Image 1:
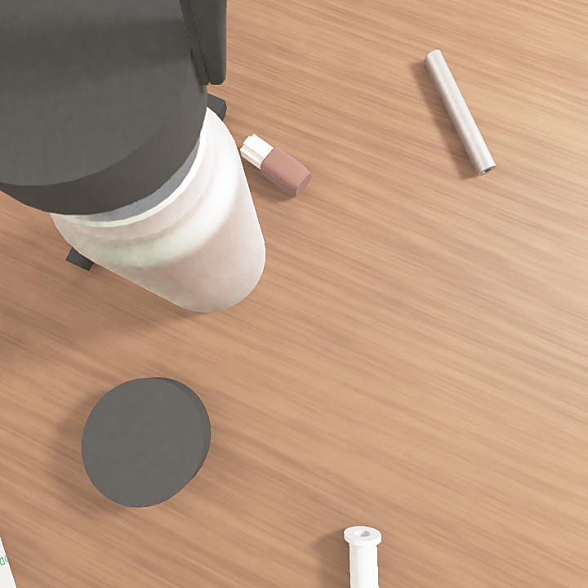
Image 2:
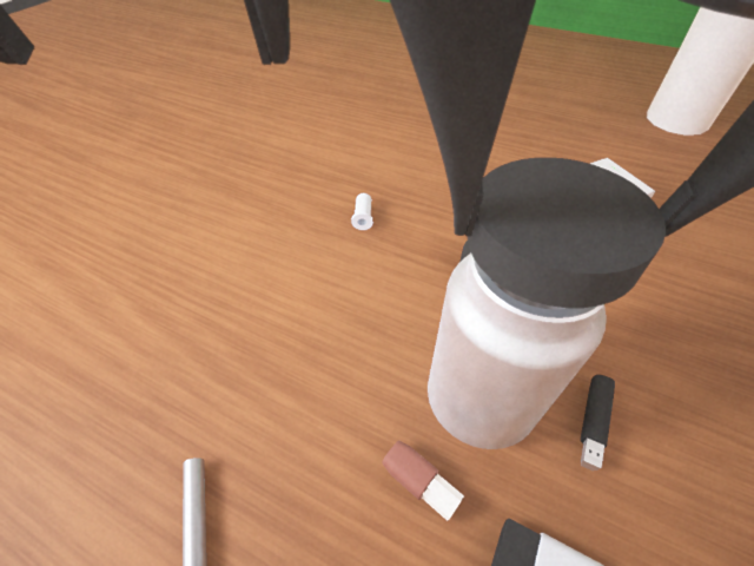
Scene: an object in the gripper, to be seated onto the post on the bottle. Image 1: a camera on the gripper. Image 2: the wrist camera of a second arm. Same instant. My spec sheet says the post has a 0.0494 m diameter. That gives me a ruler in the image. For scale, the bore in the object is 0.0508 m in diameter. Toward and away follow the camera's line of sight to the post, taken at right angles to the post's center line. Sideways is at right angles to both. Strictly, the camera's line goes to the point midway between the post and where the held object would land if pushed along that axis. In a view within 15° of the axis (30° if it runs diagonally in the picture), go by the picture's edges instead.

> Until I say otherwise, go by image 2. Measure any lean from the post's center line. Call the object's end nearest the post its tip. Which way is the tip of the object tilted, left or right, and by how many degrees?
Right, 1.8 degrees

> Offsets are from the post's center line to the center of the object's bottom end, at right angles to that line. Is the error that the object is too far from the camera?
No
